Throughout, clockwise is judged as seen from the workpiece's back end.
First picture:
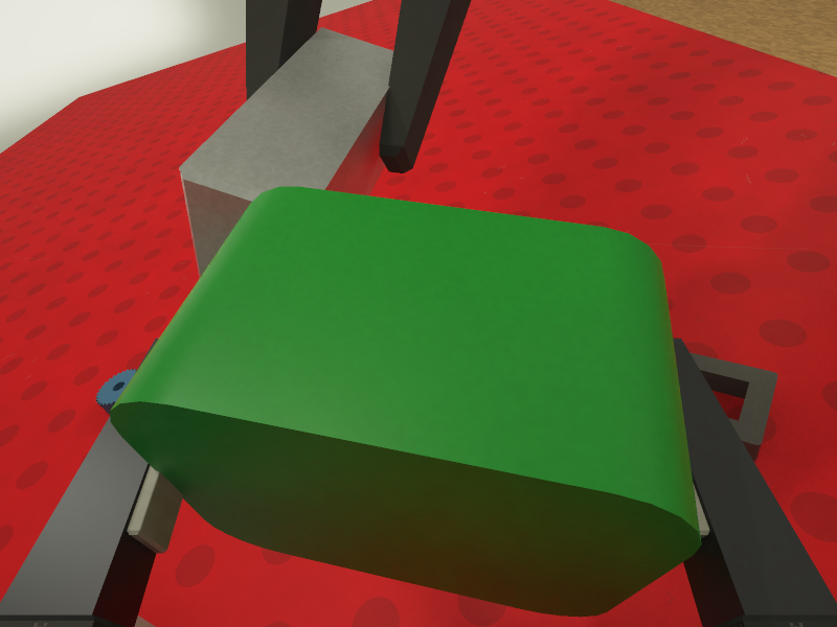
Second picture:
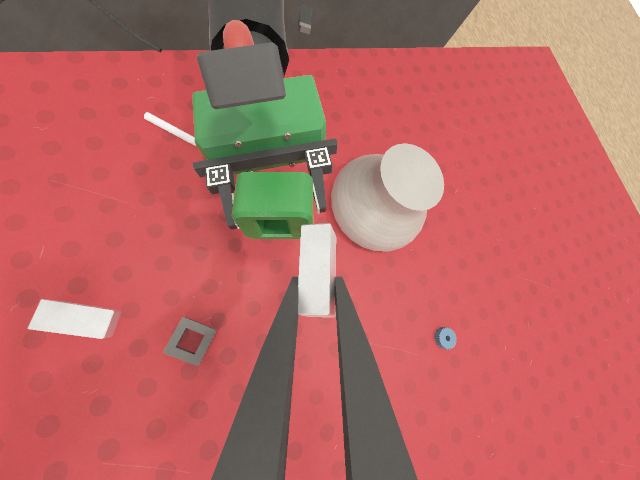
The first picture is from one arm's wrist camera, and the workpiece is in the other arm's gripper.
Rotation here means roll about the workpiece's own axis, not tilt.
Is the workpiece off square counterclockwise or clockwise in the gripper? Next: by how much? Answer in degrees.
12° counterclockwise
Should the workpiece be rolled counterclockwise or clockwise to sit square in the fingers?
clockwise
